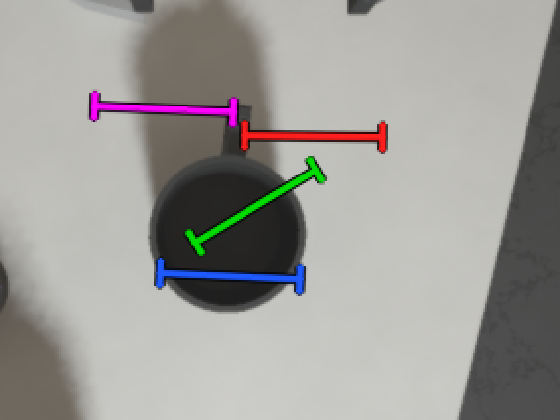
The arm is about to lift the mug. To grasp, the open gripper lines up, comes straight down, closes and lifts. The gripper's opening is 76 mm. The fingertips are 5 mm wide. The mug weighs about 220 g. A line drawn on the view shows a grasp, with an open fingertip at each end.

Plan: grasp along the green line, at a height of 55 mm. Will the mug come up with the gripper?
Yes
